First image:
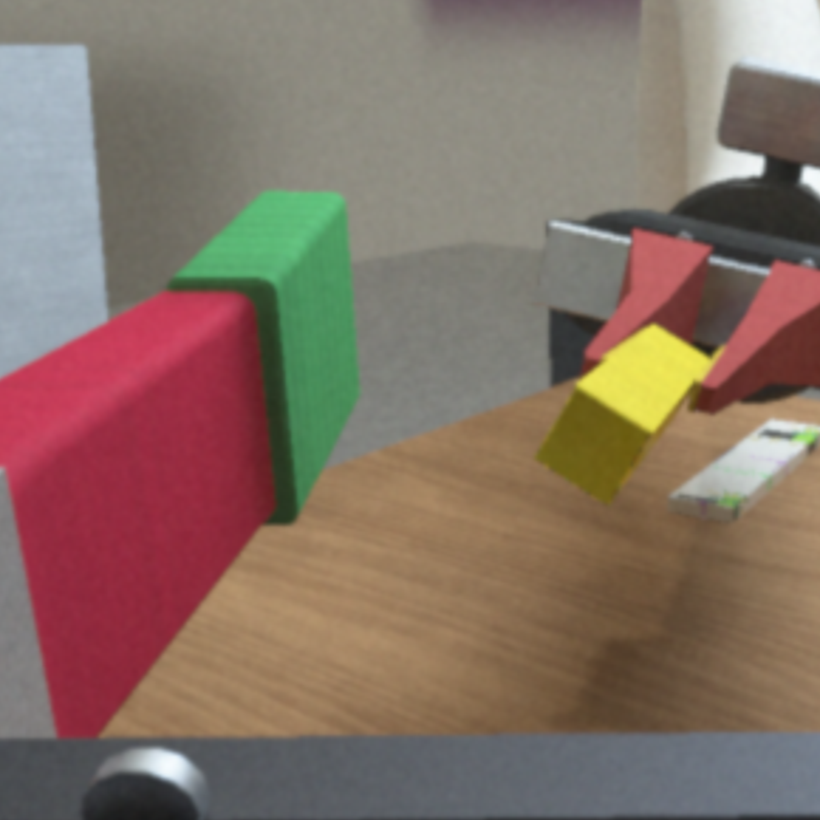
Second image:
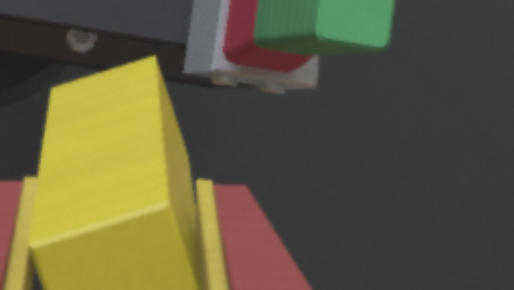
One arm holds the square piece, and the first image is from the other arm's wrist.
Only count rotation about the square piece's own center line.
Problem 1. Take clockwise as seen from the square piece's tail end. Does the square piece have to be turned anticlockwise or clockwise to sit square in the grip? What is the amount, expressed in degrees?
19 degrees clockwise
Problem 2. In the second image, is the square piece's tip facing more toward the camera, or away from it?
away
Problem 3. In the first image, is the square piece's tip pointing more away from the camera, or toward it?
toward
